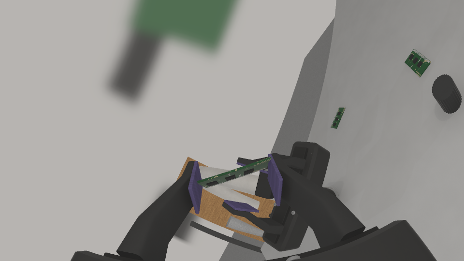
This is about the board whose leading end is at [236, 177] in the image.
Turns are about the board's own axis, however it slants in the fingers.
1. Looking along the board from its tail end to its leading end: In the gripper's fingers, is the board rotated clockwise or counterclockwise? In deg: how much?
Counterclockwise, 13°
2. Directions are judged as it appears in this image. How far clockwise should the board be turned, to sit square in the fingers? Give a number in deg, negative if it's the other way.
13
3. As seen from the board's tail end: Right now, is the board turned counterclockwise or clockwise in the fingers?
Counterclockwise
